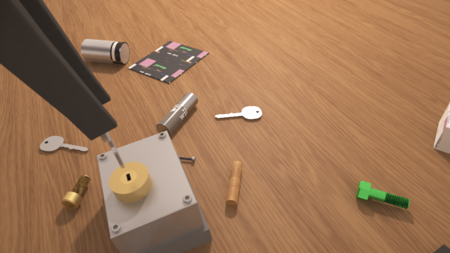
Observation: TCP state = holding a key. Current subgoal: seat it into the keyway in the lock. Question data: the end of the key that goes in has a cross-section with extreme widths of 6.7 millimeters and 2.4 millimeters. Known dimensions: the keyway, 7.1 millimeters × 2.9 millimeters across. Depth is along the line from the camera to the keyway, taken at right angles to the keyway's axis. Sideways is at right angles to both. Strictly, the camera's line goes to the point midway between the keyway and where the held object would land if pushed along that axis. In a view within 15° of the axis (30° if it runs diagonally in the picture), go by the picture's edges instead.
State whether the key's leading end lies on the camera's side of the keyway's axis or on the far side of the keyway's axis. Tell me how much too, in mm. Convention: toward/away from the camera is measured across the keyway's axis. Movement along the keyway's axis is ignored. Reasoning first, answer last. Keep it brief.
Tip at (123, 167), keyway at (128, 177)
Gap along the axis ≈ 12.0 mm
Pushed straight in, it lands at (128, 177)
Its miss has a component of 0.1 px away from the camera
Scale that way ≈ 0.96 px/mm
Offset = 0.1 / 0.96 = 0.1 mm
Answer: Far side, 0.1 mm
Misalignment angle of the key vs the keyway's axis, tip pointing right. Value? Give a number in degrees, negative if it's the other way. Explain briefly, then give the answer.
Tip at (123, 167)
30 mm back along its center line: (108, 139)
If it were straight, that would be at (108, 138)
The difference has a component of 0.2 px left
At about 1.58 px/mm, that's 0.2 / 1.58 = 0.1 mm
Its tail end leans asin(0.1 / 30) = 0° that way
Answer: 0
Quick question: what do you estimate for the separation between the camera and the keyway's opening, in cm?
26.4 cm
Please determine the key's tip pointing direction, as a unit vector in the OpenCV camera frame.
[0.11, 0.71, 0.69]
